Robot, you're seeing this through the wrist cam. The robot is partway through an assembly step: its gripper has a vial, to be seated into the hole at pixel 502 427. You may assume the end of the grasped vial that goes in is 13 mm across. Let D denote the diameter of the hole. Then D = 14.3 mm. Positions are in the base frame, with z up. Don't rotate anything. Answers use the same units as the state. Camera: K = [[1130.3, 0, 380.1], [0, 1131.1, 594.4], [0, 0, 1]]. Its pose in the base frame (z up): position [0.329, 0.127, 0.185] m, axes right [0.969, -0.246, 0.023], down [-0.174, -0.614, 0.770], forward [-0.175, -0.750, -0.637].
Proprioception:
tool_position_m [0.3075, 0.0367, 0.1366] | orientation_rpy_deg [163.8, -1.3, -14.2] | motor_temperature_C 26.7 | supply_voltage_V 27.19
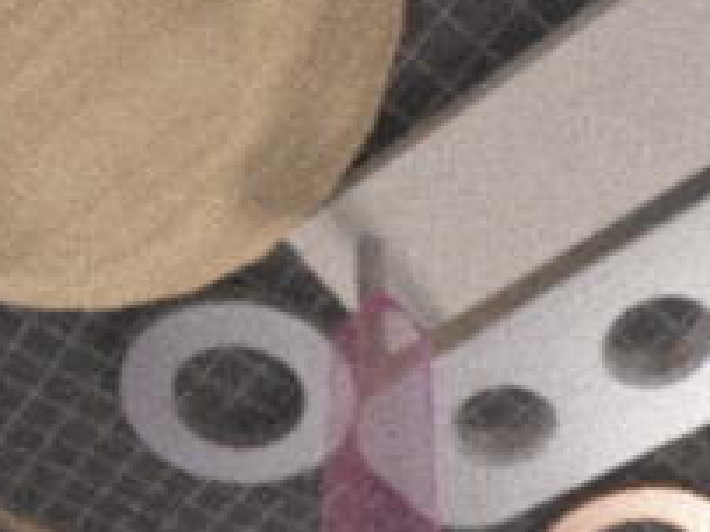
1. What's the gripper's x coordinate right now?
0.3075 m

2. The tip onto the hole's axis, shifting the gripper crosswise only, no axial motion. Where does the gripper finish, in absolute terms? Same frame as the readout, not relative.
[0.3197, 0.0075, 0.1366]
